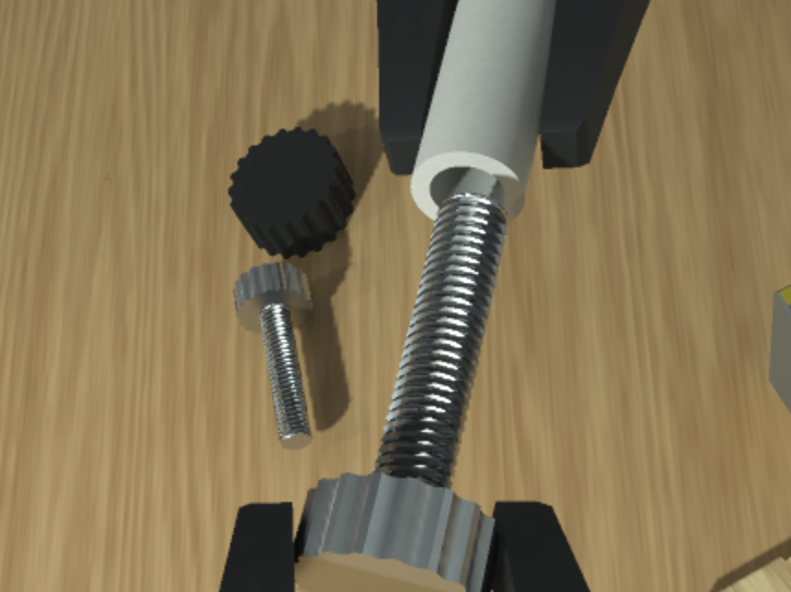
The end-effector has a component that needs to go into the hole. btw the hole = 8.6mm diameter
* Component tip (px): (473, 215)
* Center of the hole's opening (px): (467, 193)
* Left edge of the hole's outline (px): (429, 185)
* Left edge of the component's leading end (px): (439, 208)
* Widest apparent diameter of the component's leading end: 71 px
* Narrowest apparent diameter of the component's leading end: 47 px
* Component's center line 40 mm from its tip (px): (395, 549)
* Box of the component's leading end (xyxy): [438, 191, 508, 238]
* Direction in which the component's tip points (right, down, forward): [0.24, -0.90, 0.35]
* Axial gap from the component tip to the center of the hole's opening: 4.5 mm
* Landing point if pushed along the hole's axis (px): (481, 183)
